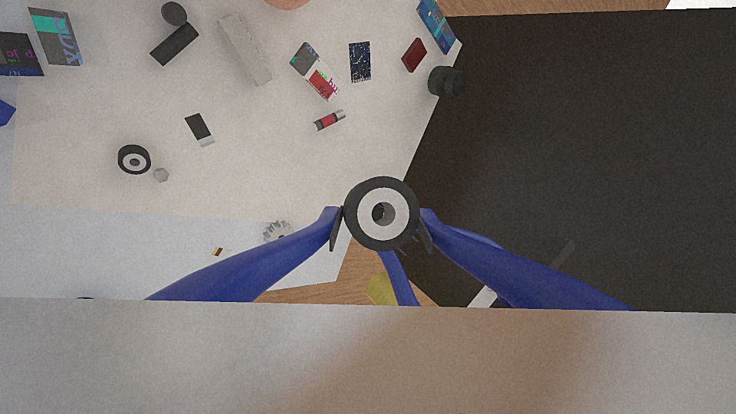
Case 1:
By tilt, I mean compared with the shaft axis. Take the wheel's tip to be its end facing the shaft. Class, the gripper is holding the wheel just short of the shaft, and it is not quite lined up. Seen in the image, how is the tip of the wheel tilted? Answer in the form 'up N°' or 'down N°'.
up 7°

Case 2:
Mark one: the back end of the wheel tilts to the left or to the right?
right
